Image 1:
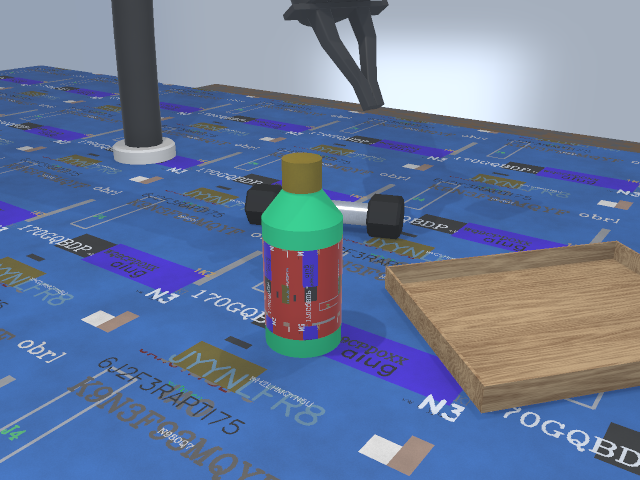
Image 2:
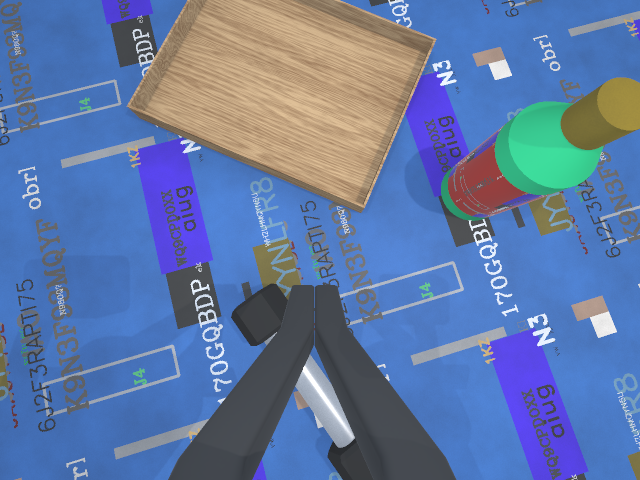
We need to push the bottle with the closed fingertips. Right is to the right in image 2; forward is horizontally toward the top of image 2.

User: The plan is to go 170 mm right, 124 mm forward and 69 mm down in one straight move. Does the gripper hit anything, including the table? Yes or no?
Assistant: Yes
